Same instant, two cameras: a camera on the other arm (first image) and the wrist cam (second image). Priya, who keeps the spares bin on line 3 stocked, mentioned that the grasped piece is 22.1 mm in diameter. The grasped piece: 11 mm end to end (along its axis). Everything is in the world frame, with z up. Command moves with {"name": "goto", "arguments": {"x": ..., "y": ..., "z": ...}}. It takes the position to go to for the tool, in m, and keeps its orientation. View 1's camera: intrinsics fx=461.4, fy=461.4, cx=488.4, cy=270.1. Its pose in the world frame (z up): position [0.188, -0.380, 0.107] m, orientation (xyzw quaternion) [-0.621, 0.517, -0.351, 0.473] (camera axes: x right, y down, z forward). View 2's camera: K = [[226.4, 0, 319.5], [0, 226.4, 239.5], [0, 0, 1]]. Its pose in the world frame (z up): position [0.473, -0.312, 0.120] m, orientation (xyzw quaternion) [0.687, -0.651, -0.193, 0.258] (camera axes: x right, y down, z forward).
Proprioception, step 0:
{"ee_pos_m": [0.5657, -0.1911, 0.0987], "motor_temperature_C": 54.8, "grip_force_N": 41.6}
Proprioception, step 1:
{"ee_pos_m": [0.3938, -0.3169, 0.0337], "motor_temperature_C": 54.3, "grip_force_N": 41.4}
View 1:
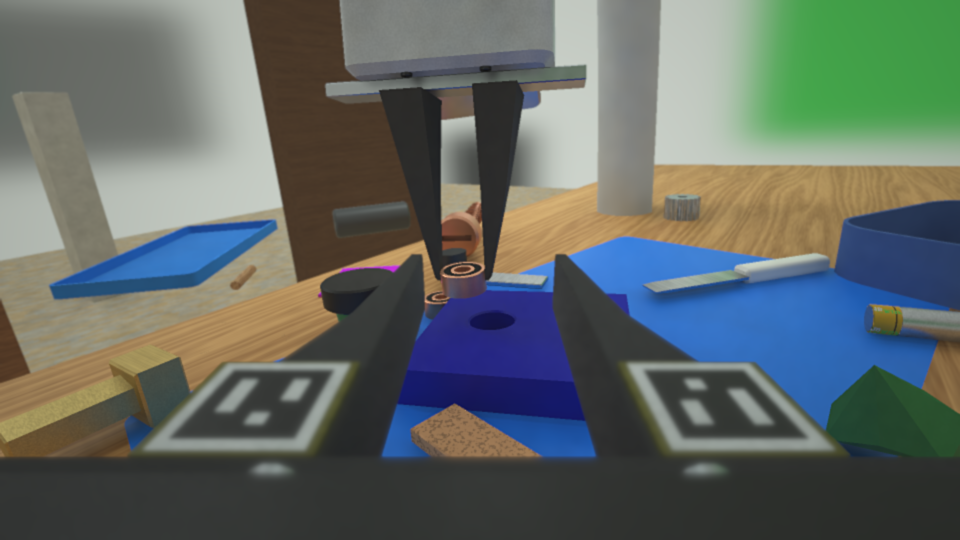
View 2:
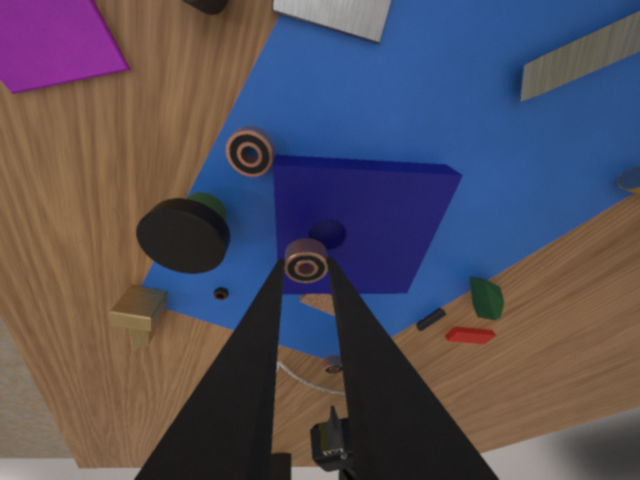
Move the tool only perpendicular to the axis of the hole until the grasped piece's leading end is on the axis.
{"name": "goto", "arguments": {"x": 0.3941, "y": -0.3300, "z": 0.0337}}

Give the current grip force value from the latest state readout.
41.4 N

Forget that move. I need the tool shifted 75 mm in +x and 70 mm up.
{"name": "goto", "arguments": {"x": 0.4688, "y": -0.3169, "z": 0.1037}}
